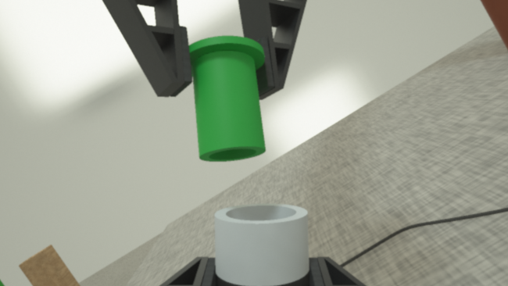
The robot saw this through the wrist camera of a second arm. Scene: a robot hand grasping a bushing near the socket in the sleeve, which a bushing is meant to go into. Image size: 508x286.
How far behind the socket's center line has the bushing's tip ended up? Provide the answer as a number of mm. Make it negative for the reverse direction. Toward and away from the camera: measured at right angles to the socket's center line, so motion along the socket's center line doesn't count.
1.1
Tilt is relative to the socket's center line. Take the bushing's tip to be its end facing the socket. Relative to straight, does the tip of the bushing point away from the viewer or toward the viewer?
toward
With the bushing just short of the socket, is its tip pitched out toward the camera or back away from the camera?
Out toward the camera
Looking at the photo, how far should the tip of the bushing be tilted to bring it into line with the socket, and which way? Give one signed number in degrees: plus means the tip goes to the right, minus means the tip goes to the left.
-5°
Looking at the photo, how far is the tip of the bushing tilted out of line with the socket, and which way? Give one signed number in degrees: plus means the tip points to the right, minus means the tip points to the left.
5°
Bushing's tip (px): (232, 154)
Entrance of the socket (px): (261, 212)
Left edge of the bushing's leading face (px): (199, 158)
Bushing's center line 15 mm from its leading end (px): (226, 97)
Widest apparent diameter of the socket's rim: 70 px
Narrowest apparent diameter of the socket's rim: 15 px
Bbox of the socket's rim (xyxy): [225, 205, 296, 220]
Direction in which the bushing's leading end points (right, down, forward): [0.13, 0.95, -0.28]
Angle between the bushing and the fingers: 5°
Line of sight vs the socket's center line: 78°
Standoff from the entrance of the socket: 13.9 mm
